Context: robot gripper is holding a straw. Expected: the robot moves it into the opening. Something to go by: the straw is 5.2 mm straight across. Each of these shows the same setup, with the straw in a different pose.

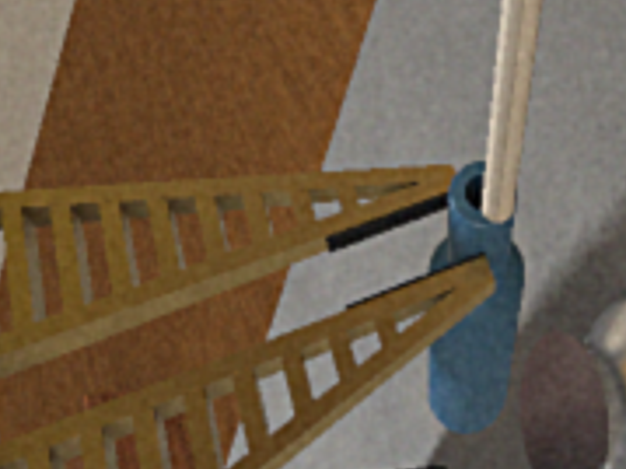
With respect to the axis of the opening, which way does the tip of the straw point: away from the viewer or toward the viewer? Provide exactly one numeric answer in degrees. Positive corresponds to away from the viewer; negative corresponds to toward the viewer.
-4
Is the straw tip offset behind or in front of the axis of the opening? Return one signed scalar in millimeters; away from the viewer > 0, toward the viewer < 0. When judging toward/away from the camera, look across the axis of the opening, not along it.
-2.5
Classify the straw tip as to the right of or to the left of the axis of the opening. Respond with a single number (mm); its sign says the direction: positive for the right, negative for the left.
2.6
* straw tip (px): (497, 206)

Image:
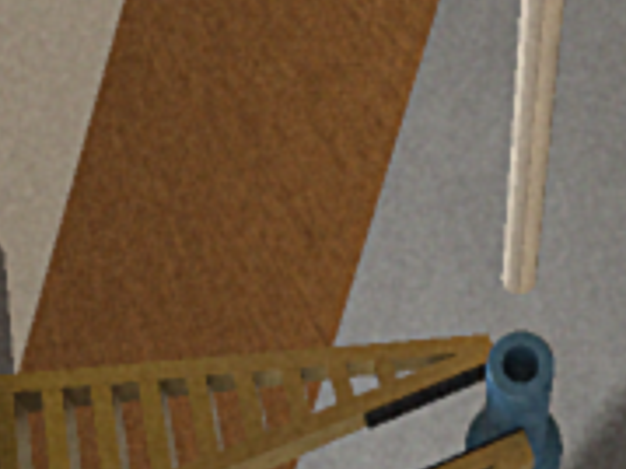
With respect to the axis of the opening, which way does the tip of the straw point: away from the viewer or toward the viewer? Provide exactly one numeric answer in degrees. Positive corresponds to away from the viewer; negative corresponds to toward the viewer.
-3
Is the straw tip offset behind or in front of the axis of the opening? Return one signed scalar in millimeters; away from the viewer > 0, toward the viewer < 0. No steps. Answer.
3.5
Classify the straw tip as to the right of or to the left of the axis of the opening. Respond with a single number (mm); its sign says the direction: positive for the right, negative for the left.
-1.4
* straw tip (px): (519, 278)

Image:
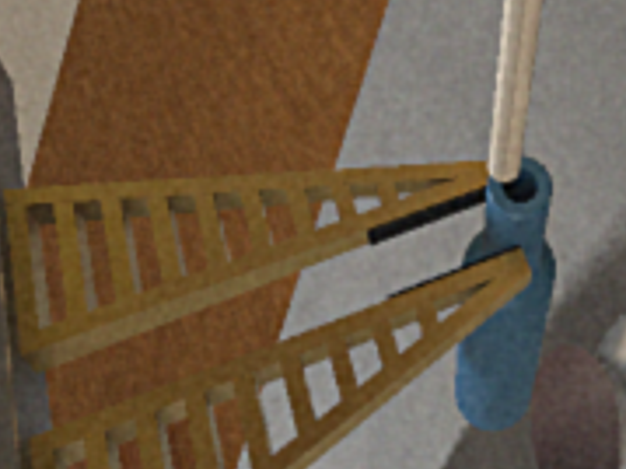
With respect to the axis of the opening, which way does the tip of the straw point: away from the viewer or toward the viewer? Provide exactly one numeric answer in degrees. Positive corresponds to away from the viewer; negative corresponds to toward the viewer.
0
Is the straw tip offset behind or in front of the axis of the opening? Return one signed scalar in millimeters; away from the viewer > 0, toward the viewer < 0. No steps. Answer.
0.1
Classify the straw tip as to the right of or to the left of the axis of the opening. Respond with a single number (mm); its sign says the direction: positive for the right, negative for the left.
-3.0
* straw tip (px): (504, 166)

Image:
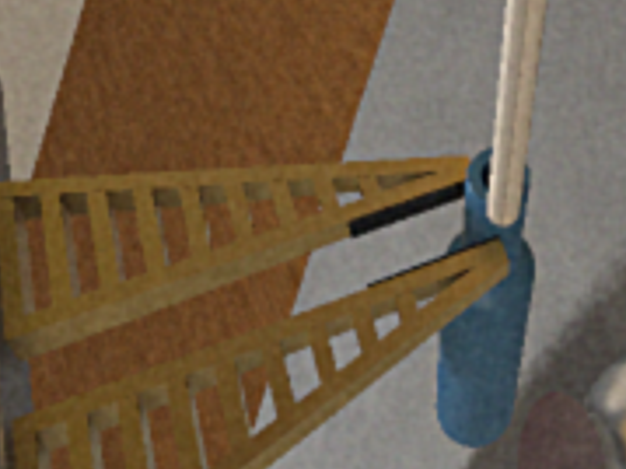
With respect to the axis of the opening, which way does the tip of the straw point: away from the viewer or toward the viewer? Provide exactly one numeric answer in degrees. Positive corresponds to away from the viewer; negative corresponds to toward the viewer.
0
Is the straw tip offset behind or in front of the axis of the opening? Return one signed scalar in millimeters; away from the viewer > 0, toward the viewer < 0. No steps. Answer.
-10.9
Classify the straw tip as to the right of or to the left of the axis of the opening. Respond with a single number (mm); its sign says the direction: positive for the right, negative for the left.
1.4
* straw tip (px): (503, 210)

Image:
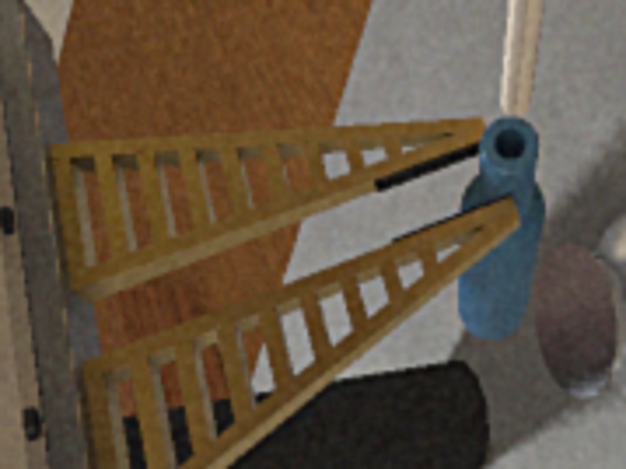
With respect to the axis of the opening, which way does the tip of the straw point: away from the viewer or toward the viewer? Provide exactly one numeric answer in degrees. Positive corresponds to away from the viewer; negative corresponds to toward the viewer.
0
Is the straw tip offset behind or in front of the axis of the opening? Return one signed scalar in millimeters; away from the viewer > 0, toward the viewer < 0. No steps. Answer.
-2.1
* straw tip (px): (515, 101)

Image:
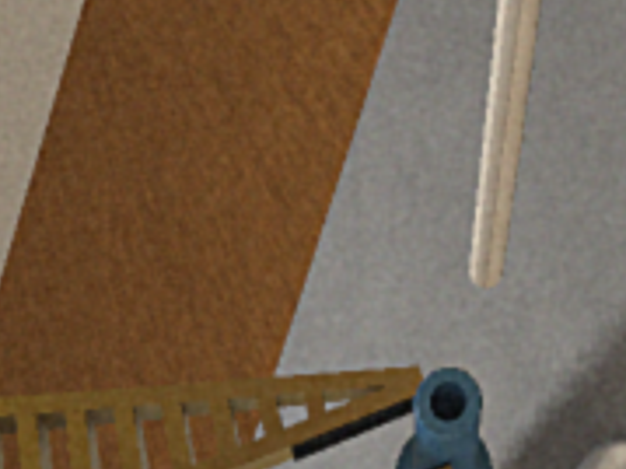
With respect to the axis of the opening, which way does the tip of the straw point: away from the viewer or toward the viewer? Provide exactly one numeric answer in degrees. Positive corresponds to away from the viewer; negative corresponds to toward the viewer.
-4
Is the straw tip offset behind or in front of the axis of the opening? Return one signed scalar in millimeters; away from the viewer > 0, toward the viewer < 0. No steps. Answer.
9.4
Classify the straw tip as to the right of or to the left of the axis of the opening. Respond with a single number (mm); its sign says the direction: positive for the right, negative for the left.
4.3
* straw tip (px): (486, 271)

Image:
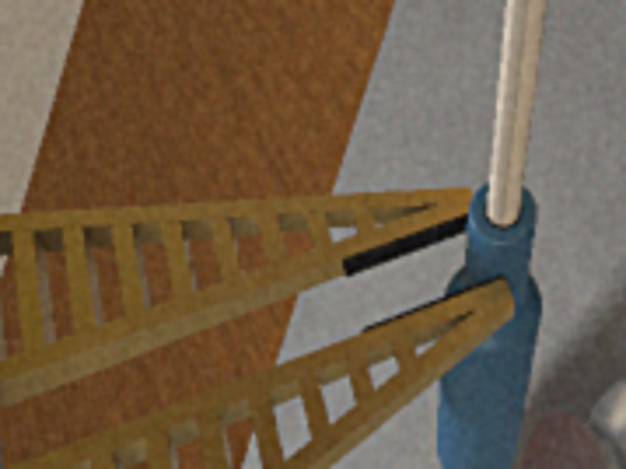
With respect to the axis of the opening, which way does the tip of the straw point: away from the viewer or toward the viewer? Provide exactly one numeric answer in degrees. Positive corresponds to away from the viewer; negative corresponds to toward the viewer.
0
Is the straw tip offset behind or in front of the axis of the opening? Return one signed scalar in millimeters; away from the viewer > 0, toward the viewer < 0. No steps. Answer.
0.0
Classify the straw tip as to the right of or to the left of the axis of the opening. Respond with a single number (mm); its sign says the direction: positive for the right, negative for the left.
0.0
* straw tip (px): (503, 210)
